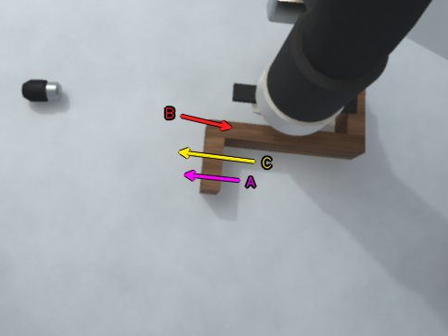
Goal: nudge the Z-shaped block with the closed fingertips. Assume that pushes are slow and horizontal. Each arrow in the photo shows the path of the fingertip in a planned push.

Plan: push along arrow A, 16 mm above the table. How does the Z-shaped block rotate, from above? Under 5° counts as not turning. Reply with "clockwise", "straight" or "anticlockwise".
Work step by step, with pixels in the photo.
The push goes from (238, 180) to (186, 174).
In the photo, it goes mostly left.
The center of mass is at (281, 140).
The push's line passes below the center of mass.
Pushing left, below the center of mass, turns it clockwise.
Answer: clockwise
